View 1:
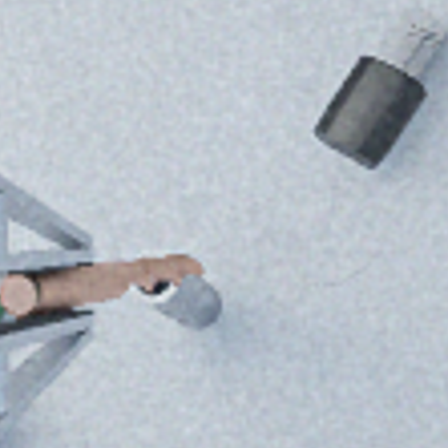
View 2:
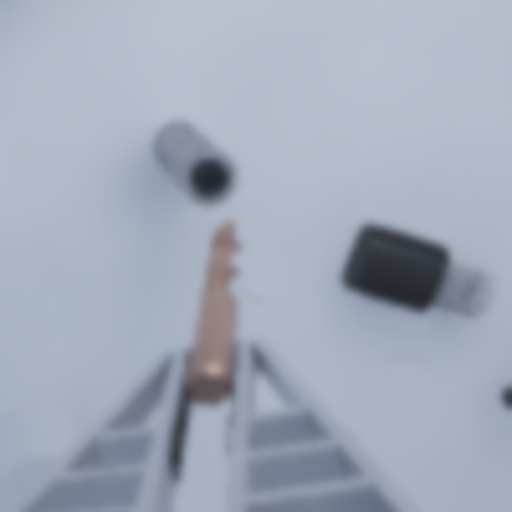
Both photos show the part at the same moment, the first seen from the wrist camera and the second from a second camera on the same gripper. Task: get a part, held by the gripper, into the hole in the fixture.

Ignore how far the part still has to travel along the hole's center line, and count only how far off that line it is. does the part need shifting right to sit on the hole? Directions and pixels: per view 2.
no
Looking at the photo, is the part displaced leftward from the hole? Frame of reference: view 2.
No
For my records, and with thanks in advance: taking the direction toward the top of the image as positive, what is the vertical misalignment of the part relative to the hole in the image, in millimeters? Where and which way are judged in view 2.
-10 mm
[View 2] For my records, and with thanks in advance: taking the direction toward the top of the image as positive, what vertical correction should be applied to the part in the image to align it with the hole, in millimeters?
+10 mm
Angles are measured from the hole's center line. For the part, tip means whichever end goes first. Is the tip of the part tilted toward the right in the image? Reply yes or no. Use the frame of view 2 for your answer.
yes
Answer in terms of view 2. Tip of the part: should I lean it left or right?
Left.
